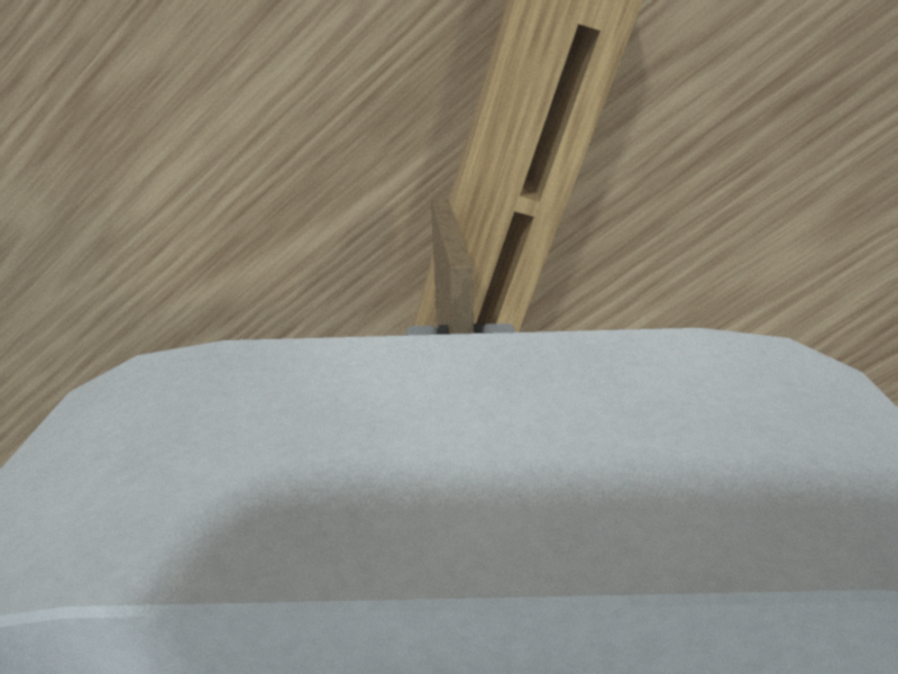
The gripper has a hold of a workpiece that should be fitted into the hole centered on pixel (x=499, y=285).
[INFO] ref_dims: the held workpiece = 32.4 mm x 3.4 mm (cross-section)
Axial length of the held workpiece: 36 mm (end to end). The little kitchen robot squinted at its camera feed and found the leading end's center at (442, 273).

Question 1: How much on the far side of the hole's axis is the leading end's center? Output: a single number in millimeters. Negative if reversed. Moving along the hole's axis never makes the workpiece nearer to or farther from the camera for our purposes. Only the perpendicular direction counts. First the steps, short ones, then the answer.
Leading end at (442, 273), hole at (499, 285)
Gap along the axis ≈ 3.4 mm
Pushed straight in, it lands at (442, 267)
Its miss has a component of 20.9 px to the near side
Scale that way ≈ 4.28 px/mm
Offset = 20.9 / 4.28 = 4.9 mm
=> -4.9
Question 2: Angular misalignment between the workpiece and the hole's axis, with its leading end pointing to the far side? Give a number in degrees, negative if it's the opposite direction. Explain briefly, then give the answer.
Leading end at (442, 273)
20 mm back along its center line: (453, 315)
If it were straight, that would be at (440, 317)
The difference has a component of 1.1 px to the near side
At about 4.84 px/mm, that's 1.1 / 4.84 = 0.2 mm
Its rear end leans asin(0.2 / 20) = 1° that way, so its leading end points to the far side
=> 1
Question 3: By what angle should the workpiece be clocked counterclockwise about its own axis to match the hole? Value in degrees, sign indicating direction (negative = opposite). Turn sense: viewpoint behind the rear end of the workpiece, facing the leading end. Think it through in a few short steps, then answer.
Across its leading end, its midline runs from (434, 274) to (450, 273)
Matched to the hole, that would run from (434, 272) to (450, 275)
So it's rolled about 18° counterclockwise
=> -18
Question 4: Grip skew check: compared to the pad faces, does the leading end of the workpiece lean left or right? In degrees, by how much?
6° left
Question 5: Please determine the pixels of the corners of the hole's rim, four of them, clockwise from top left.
(514, 210), (534, 216), (486, 352), (467, 347)
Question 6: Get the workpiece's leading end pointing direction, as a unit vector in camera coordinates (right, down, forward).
[-0.11, -0.46, 0.88]
